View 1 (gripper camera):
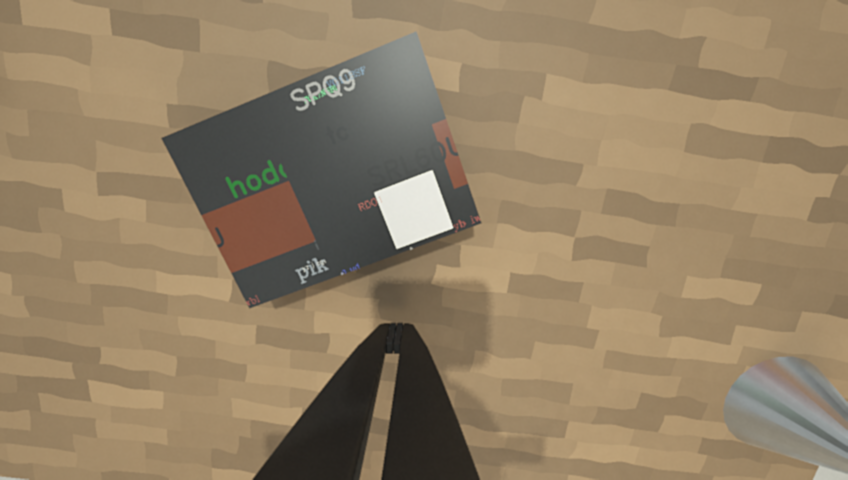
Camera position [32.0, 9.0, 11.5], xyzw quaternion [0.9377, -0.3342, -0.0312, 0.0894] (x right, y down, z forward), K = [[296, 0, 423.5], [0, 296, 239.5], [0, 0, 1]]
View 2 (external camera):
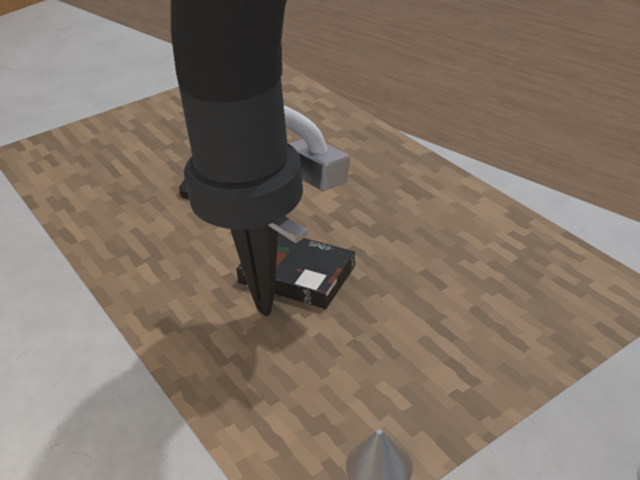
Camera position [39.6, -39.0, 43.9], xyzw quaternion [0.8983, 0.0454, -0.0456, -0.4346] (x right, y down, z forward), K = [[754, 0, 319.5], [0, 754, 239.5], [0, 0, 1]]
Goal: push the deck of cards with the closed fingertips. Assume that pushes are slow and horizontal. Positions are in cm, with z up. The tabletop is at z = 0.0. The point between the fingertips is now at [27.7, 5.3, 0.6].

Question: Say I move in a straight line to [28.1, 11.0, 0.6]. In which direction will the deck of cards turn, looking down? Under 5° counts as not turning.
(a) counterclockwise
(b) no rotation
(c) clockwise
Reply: c
